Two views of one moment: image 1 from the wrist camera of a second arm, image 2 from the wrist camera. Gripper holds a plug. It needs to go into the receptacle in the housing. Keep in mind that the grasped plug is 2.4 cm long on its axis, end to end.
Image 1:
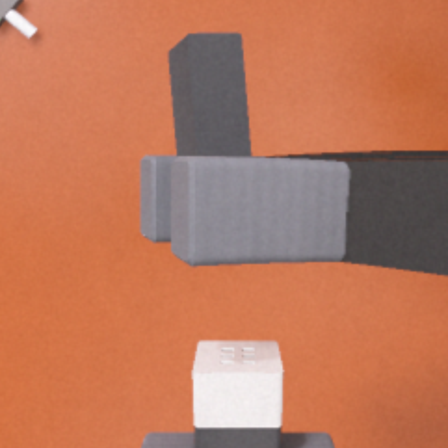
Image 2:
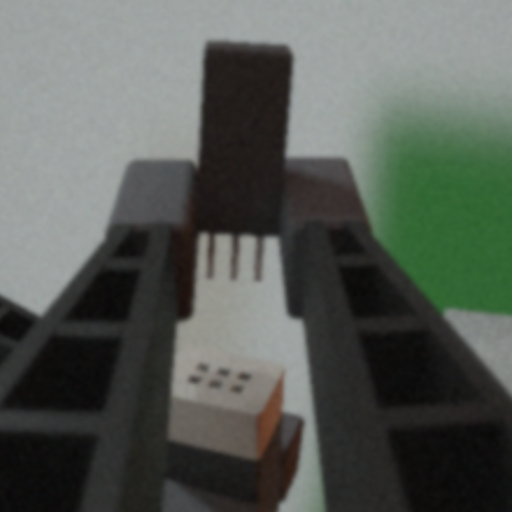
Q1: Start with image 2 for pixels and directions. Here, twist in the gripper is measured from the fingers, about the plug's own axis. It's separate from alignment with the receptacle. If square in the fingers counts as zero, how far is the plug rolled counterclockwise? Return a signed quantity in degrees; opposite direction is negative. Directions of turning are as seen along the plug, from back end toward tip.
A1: 0

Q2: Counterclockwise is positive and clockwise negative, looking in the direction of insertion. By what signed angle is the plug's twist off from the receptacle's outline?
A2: +20°

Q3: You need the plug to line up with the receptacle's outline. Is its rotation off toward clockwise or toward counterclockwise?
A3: It's off toward counterclockwise.

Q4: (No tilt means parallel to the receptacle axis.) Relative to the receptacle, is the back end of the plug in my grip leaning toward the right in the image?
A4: Yes

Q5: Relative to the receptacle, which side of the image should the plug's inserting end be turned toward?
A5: Right

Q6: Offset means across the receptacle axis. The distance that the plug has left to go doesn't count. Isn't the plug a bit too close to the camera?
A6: No

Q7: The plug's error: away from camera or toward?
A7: Away from the camera.

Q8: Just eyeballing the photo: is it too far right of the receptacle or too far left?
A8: It's too far right.

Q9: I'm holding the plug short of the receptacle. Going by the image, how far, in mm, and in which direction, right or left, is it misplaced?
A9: 2 mm, right

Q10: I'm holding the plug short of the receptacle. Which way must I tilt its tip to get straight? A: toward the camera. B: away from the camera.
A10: B
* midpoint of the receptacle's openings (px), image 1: [237, 355]
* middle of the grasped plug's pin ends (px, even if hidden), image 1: [220, 249]
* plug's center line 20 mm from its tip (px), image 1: [206, 78]
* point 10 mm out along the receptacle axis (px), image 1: [237, 273]
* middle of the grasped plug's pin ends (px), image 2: [233, 273]
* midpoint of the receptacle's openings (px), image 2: [220, 377]
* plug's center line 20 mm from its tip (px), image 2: [245, 90]
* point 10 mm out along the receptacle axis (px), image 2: [219, 302]
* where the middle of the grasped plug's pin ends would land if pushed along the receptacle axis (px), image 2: [233, 369]
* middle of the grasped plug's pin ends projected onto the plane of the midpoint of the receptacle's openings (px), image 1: [221, 353]
